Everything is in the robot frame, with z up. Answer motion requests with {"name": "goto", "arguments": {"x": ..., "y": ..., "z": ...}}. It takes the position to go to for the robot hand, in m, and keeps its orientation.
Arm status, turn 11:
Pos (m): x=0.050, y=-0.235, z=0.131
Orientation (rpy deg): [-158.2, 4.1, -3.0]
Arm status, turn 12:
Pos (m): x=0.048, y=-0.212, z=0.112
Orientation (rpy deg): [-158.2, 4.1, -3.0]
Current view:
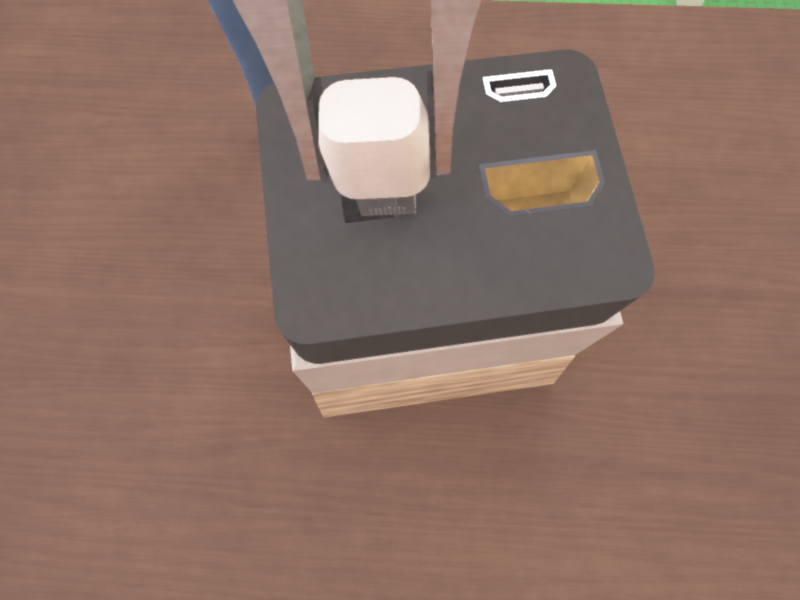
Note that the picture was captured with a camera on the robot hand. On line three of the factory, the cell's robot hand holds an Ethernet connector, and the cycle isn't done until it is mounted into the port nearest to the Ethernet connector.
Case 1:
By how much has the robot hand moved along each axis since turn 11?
x=-0.002, y=0.023, z=-0.019
